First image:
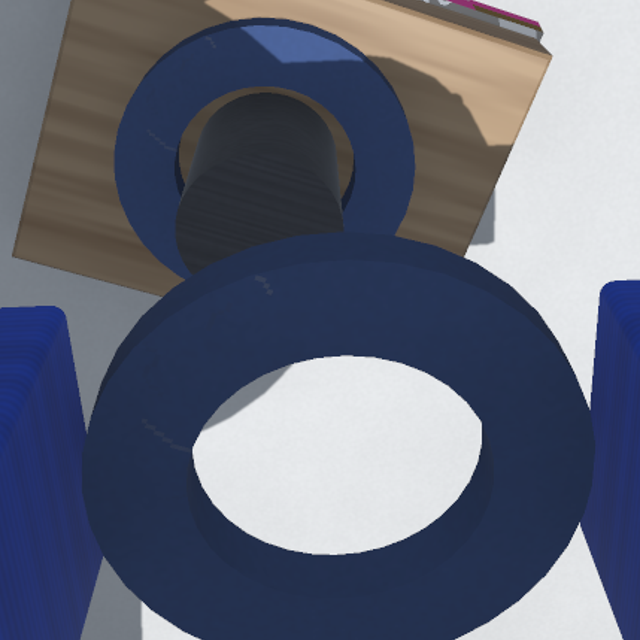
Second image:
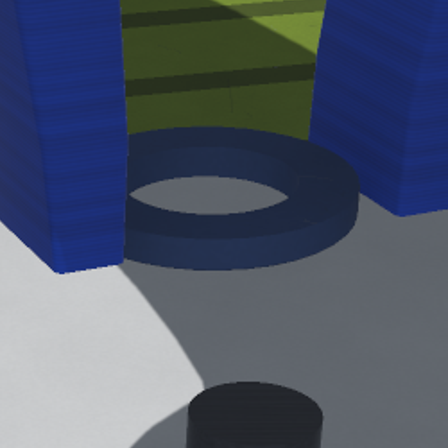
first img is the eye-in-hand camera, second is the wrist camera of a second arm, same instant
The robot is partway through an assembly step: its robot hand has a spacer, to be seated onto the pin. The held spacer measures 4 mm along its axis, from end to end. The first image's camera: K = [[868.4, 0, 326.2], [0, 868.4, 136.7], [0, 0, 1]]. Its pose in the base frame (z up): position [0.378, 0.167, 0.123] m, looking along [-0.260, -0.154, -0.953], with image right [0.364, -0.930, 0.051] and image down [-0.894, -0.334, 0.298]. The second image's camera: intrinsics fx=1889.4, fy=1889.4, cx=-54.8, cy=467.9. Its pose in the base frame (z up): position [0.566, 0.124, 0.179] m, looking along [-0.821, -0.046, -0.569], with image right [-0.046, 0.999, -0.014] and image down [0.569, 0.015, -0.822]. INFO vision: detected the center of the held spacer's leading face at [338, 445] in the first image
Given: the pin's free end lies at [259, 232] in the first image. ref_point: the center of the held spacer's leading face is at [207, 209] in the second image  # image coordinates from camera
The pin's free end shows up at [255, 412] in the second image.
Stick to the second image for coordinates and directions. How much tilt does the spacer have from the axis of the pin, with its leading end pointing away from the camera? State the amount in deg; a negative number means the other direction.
0.5

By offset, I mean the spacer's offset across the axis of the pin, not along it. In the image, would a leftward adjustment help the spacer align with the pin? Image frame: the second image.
No

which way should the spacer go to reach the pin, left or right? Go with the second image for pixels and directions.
right

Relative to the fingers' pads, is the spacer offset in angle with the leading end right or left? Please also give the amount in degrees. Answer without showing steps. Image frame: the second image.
1.8° right
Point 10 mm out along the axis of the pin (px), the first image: [255, 278]
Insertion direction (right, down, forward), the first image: [-0.03, -0.37, 0.93]
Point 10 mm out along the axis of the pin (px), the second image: [260, 349]
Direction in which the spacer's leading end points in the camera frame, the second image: [0.03, 0.86, 0.51]
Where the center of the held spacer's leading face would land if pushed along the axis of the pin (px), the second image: [195, 411]
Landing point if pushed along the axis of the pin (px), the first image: [327, 258]
